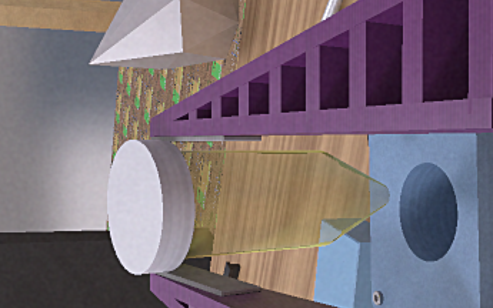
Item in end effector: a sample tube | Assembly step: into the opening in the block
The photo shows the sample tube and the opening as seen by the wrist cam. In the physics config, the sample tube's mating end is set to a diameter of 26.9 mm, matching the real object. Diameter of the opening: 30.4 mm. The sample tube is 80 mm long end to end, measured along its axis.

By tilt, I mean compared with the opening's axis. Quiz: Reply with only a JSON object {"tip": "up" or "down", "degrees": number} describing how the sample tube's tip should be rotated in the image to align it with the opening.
{"tip": "down", "degrees": 2}
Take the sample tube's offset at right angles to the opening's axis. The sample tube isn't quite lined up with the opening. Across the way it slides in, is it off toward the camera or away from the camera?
toward
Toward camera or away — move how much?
1.7 mm away from the camera.
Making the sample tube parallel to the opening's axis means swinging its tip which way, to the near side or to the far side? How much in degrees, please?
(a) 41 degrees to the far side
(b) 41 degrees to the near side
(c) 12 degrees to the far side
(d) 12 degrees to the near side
d
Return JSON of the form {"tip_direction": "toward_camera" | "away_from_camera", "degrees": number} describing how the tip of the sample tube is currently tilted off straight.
{"tip_direction": "away_from_camera", "degrees": 12}
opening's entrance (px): (426, 211)
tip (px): (381, 195)
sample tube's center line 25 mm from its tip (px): (315, 198)
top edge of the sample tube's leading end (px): (381, 183)
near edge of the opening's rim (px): (457, 212)
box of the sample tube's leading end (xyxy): [373, 183, 389, 206]
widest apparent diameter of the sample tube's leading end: 23 px
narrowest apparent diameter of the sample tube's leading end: 16 px
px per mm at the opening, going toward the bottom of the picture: 3.3
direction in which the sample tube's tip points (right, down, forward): [0.85, -0.01, 0.52]
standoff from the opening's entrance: 16.5 mm
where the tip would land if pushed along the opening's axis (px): (429, 194)
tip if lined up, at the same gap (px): (379, 212)
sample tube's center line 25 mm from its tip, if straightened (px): (305, 195)
